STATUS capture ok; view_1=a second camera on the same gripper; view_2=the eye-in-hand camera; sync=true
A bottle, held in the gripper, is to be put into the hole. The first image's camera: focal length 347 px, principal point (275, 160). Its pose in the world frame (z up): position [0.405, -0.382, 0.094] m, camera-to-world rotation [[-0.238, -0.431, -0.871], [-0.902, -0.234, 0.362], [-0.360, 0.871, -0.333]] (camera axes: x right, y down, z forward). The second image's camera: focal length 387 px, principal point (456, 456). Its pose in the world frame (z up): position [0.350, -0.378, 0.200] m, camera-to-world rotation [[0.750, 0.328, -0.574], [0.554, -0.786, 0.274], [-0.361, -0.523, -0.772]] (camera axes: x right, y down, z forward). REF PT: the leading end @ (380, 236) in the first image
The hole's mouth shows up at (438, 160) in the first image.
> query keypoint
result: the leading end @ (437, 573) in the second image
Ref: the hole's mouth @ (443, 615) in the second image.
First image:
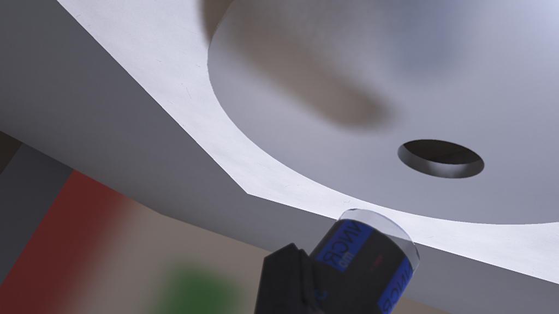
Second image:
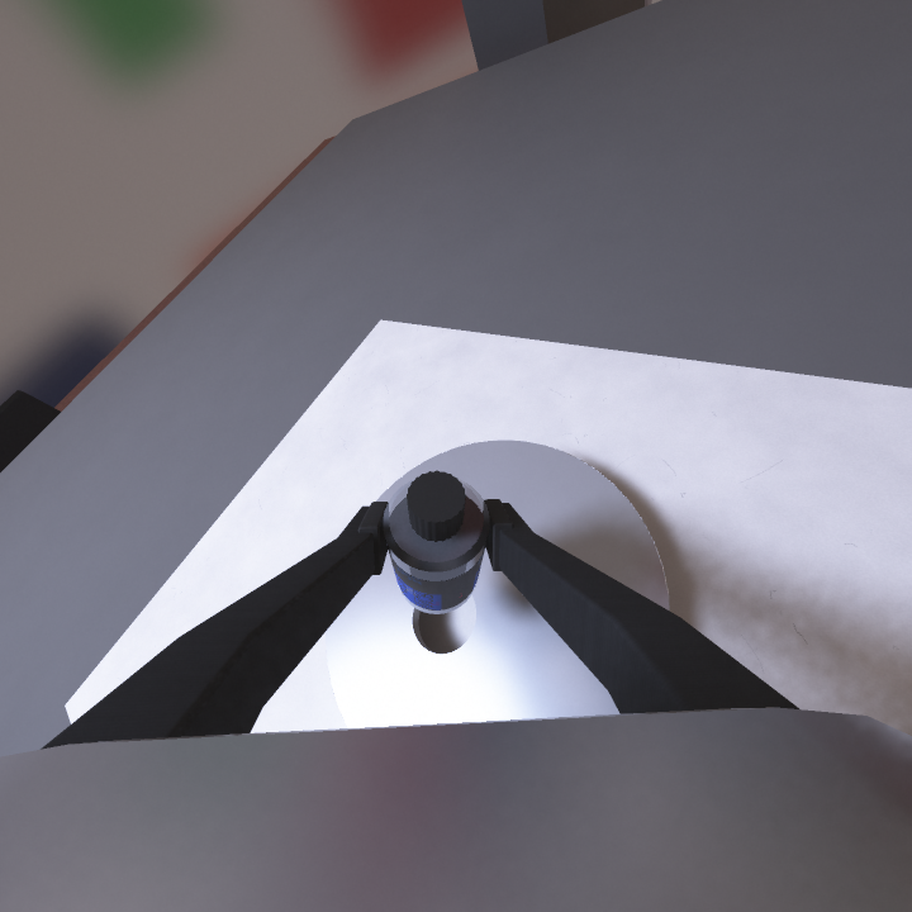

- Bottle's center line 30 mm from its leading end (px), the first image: (334, 302)
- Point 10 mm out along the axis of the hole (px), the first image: (433, 182)
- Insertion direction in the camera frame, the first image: [0.36, -0.87, 0.33]
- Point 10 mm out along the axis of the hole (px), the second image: (435, 610)
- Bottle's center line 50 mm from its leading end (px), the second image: (436, 514)
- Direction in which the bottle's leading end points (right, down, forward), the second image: [-0.03, 0.58, 0.81]
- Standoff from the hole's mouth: 39.3 mm
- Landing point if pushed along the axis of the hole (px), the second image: (470, 597)
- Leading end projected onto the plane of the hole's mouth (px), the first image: (405, 144)
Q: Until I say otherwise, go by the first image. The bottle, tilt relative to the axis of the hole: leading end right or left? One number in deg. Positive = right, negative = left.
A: 15
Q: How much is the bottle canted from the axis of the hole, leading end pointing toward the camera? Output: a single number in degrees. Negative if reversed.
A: -18
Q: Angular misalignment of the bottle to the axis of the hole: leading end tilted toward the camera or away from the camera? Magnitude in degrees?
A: Away, 18°
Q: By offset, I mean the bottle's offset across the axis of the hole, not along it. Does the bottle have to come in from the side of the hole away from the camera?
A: No
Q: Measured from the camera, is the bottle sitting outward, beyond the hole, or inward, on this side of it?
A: Inward
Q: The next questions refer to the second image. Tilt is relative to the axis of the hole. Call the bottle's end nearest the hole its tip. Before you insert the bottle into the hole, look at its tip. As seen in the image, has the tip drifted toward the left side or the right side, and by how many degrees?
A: The left side, 23 degrees
